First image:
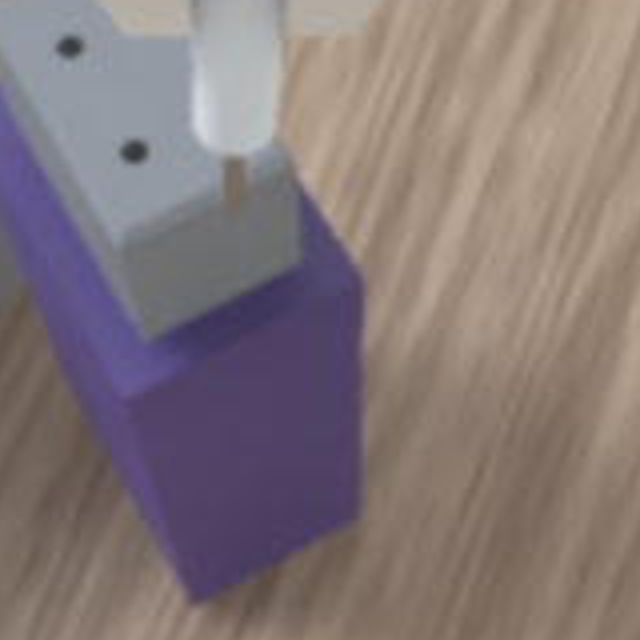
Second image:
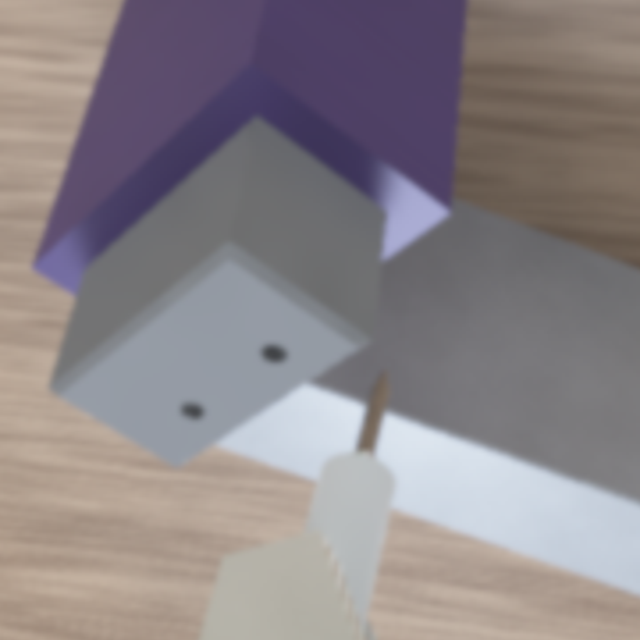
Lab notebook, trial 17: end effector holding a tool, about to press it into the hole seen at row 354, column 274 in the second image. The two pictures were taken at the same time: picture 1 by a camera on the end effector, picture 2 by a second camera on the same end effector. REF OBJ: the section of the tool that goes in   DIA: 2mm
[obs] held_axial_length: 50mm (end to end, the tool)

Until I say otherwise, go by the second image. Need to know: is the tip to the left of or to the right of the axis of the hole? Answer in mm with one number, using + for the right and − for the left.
12.1

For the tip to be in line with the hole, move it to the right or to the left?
Left

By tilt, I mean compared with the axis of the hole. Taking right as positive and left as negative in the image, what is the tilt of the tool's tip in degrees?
6°

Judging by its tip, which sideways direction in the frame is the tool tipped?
Right

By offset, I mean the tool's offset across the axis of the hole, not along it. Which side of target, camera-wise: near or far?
Near.

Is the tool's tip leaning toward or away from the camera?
It's leaning away from the camera.

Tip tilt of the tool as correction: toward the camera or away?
As correction, the tip should be tilted 3° toward the camera.
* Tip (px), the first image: (232, 219)
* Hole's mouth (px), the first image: (134, 151)
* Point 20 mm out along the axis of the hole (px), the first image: (108, 37)
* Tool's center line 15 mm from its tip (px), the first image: (235, 117)
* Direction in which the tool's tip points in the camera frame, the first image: [-0.02, 0.44, 0.90]
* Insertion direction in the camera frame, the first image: [0.07, 0.37, 0.93]
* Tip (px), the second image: (385, 370)
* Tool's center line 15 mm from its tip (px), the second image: (357, 483)
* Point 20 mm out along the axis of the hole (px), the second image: (250, 488)
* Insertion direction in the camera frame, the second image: [0.19, -0.75, 0.63]
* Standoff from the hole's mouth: 16.9 mm
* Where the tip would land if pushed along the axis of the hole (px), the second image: (397, 253)
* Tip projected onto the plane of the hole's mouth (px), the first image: (244, 303)

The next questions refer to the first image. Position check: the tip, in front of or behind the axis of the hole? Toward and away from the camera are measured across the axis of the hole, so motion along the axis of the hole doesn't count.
In front
